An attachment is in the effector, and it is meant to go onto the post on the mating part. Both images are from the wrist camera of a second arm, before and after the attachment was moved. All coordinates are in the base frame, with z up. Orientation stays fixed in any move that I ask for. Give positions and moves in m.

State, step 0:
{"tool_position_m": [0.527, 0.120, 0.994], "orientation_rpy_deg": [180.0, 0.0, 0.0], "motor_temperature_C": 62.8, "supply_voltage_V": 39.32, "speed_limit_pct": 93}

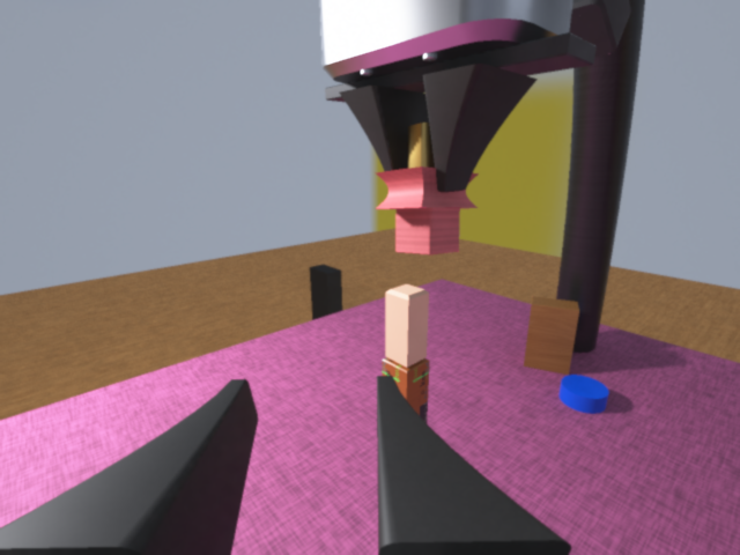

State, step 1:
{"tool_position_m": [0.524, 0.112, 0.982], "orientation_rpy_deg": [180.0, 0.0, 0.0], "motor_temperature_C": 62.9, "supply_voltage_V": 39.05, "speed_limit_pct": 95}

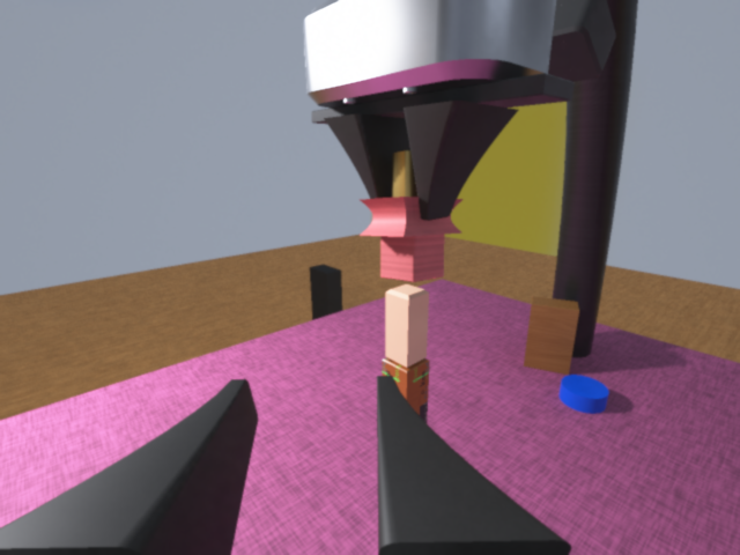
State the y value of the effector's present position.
0.112

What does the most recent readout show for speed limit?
95%
